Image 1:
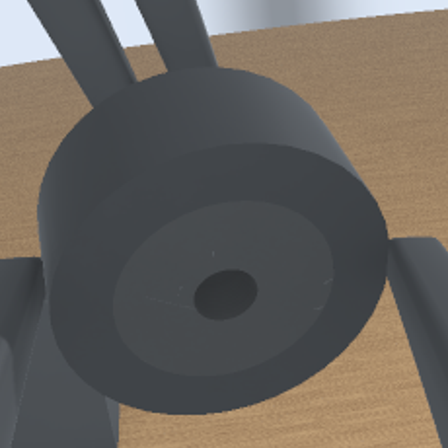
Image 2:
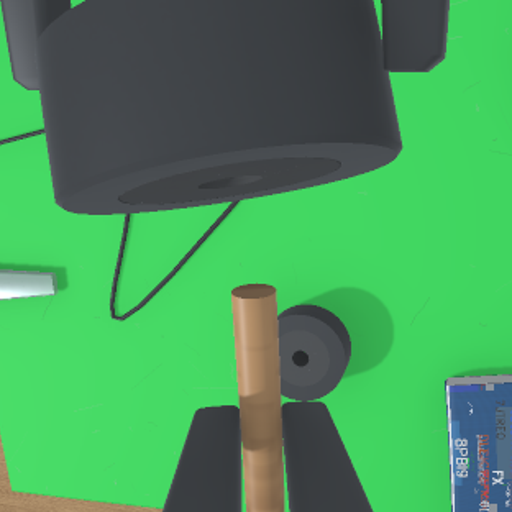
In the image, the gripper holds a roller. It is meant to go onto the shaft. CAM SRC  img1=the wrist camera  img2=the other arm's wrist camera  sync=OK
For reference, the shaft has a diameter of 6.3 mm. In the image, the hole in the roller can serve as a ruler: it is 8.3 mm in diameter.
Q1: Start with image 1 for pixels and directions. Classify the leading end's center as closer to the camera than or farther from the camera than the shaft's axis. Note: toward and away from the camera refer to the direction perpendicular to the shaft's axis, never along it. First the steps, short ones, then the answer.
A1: Image 1: leading end at (191, 204), shaft at (191, 201)
Image 2: leading end at (229, 182), shaft at (253, 290)
Let g be the gap along the axis, d the offset away from image 1's camera, and s the offset to the right in image 1
s ≈ 0.0 mm
In image 1 it looks 0.5 mm out along the axis: 0.33 g + 0.94 d = 0.5
In image 2 it looks 13.9 mm out along the axis: 0.94 g + 0.31 d + 0.14 s = 13.9
Solving: g = 16.5 mm, d = -5.3 mm
So: closer
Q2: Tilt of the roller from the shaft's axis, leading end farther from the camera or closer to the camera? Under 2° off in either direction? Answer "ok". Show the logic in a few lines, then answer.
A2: Leading end at (191, 204)
20 mm back along its center line: (225, 294)
If it were straight, that would be at (190, 258)
The difference has a component of 39.2 px farther from the camera
At about 7.42 px/mm, that's 39.2 / 7.42 = 5.3 mm
Its tail end leans asin(5.3 / 20) = 15° that way, so its leading end points closer to the camera
So: closer
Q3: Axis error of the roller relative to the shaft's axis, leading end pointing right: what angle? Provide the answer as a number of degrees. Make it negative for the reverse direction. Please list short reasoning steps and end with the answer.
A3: Leading end at (191, 204)
20 mm back along its center line: (225, 294)
If it were straight, that would be at (190, 258)
The difference has a component of 35.8 px right
At about 8.12 px/mm, that's 35.8 / 8.12 = 4.4 mm
Its tail end leans asin(4.4 / 20) = 13° that way, so its leading end points left
So: -13
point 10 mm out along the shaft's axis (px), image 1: (191, 222)
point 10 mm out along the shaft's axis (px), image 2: (249, 221)
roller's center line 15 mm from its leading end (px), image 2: (211, 70)
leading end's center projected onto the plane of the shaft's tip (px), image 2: (238, 304)
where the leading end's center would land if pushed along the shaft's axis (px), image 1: (191, 170)
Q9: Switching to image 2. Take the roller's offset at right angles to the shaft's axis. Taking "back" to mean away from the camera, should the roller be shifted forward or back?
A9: back
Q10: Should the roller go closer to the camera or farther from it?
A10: Farther
